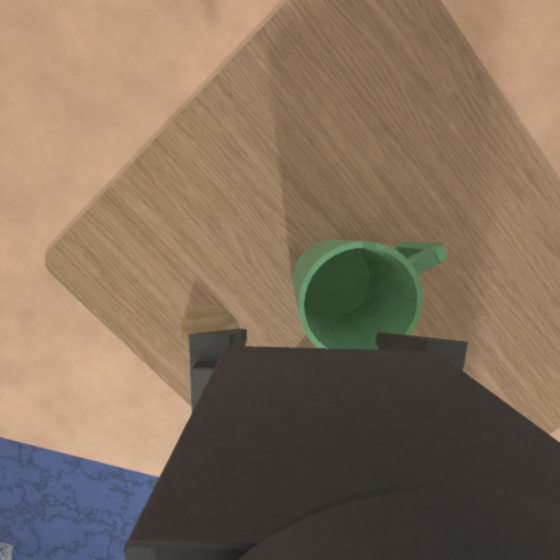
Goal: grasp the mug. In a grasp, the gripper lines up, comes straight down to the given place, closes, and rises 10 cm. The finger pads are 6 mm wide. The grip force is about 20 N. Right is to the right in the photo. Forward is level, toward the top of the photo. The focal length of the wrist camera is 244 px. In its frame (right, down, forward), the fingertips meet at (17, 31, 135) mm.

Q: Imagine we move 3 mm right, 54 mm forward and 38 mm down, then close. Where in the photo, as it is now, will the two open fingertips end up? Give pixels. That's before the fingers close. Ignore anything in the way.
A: (256, 235) and (363, 238)

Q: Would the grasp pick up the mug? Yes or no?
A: No
